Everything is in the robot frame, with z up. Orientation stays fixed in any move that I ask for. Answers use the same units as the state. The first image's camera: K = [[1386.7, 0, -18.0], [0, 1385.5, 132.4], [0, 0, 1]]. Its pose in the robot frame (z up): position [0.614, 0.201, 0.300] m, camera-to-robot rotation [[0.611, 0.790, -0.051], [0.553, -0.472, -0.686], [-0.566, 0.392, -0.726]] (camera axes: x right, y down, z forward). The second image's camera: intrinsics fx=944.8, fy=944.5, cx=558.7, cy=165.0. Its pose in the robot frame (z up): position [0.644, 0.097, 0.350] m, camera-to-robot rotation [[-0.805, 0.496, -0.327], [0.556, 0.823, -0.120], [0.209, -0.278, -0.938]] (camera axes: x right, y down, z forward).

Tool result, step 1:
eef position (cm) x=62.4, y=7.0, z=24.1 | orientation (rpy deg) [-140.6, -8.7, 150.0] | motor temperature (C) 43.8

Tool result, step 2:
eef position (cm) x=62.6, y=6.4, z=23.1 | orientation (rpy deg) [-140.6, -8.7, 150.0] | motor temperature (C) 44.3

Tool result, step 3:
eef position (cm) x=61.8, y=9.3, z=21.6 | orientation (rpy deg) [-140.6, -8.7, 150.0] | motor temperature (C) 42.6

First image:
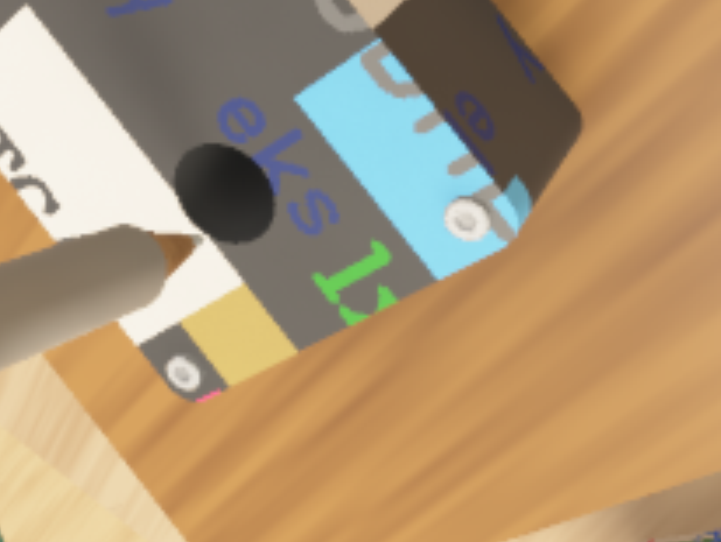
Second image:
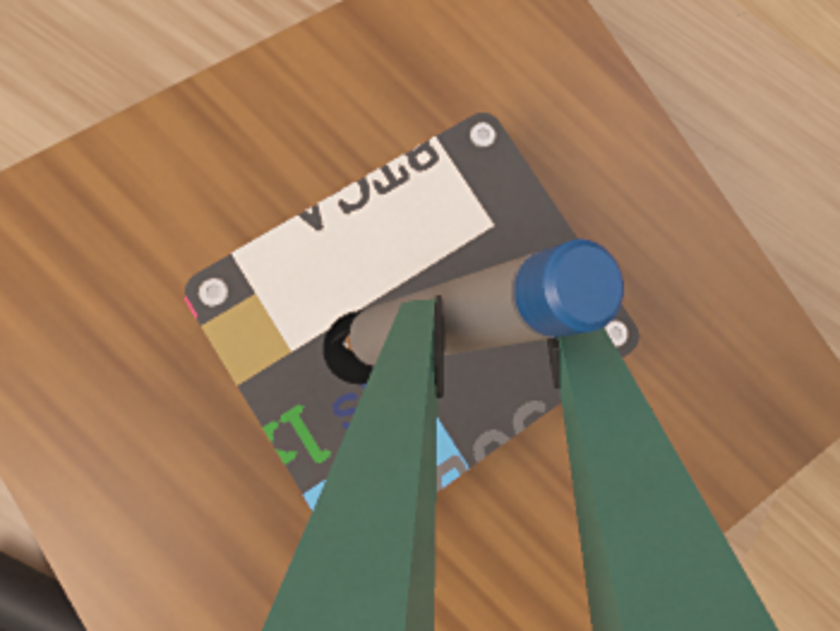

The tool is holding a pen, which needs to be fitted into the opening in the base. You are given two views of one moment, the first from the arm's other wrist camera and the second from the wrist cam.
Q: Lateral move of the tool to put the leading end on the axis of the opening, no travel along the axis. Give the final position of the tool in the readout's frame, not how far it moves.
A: x=61.5, y=9.4, z=21.6

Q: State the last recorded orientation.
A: [-140.6, -8.7, 150.0]

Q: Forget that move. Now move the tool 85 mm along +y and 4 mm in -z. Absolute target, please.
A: x=61.8, y=17.8, z=21.2

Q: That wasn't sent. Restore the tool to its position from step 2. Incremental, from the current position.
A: x=0.8, y=-2.9, z=1.5
